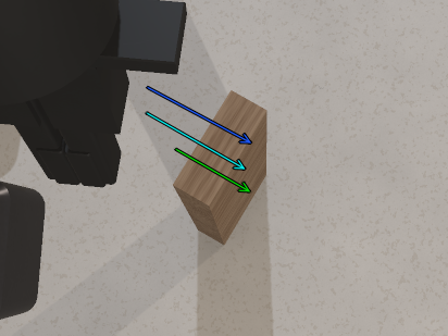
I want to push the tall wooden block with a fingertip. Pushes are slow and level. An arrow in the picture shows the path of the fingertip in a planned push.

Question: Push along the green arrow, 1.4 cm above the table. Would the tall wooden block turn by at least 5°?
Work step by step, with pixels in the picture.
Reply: The push goes from (176, 149) to (248, 191).
In the picture, it goes mostly right.
The center of mass is at (227, 179). Projected to the push's height, it's at (230, 196).
The push's line passes above the center of mass.
Pushing right, above the center of mass, turns it clockwise.
Answer: Yes.
